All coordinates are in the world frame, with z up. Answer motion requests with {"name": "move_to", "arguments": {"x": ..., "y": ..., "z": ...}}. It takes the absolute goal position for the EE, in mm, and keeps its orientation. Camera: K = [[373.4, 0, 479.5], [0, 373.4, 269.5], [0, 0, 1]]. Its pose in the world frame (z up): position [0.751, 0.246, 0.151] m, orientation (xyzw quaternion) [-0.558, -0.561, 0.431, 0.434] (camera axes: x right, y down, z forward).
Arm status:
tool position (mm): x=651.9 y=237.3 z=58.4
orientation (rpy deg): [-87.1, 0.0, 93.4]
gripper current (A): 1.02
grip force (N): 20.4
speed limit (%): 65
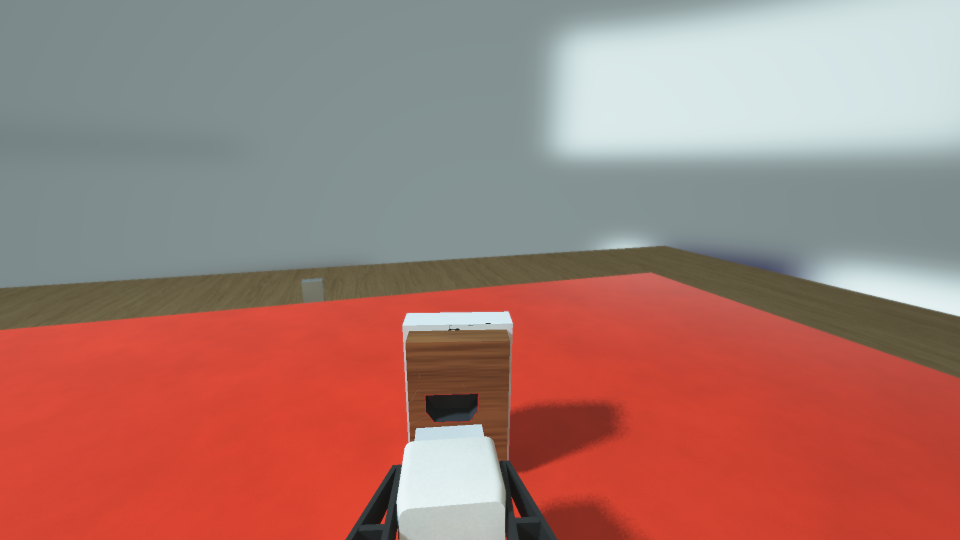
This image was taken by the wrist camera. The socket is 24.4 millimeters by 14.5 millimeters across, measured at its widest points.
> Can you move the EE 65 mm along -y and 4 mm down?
{"name": "move_to", "arguments": {"x": 651.9, "y": 172.3, "z": 54.4}}
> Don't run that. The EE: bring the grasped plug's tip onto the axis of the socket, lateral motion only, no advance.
{"name": "move_to", "arguments": {"x": 651.9, "y": 237.5, "z": 46.4}}
